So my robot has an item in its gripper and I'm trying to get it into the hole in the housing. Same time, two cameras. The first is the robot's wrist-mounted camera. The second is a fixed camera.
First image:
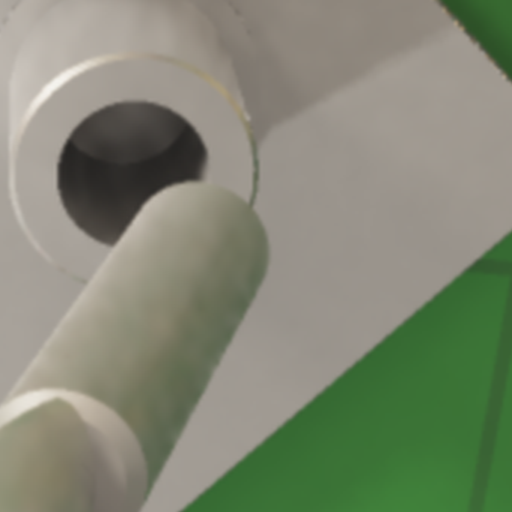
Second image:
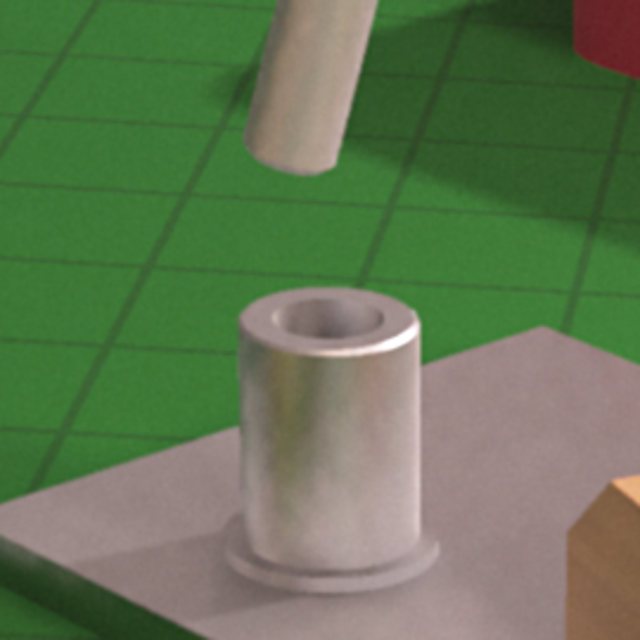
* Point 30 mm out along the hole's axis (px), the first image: (152, 313)
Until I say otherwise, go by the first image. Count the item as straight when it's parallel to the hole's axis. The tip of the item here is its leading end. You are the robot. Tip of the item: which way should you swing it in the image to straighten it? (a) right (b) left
b
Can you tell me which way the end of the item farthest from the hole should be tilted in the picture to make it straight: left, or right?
Right
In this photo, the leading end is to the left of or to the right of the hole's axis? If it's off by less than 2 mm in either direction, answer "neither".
Right
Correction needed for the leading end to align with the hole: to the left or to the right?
Left
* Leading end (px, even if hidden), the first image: (202, 245)
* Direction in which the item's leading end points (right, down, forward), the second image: [-0.30, 0.86, 0.41]
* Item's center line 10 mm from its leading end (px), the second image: (310, 64)
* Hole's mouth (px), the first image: (133, 175)
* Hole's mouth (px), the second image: (328, 318)
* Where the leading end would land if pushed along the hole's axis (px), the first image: (188, 175)
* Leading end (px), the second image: (286, 159)
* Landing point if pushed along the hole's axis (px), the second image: (289, 317)
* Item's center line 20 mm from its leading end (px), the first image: (138, 347)
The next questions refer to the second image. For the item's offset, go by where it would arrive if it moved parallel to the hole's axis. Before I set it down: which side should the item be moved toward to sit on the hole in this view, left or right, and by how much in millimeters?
Right, 3.9 millimeters
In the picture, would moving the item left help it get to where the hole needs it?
No
